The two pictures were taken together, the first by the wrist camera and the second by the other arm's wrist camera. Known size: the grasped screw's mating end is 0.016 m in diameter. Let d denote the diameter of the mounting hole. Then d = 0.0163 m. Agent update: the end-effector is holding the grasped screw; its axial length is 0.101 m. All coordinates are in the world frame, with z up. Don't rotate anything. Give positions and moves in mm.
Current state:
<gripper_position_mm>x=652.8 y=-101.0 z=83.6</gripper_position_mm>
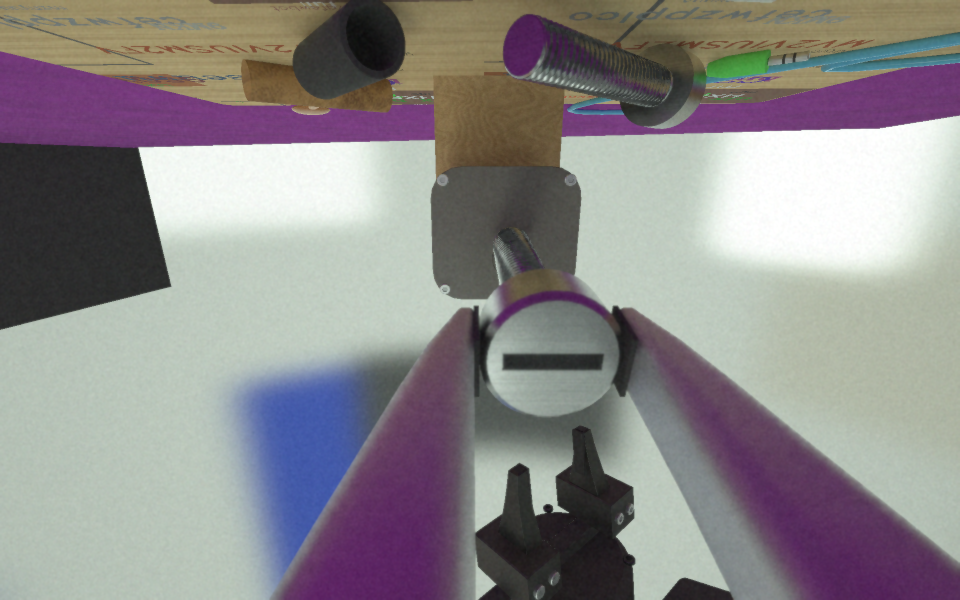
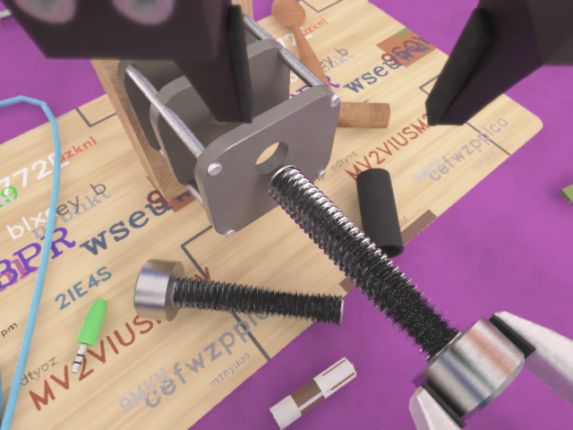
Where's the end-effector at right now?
x=652.8 y=-101.0 z=83.6

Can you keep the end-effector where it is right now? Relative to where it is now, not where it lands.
x=0.0 y=0.0 z=0.0
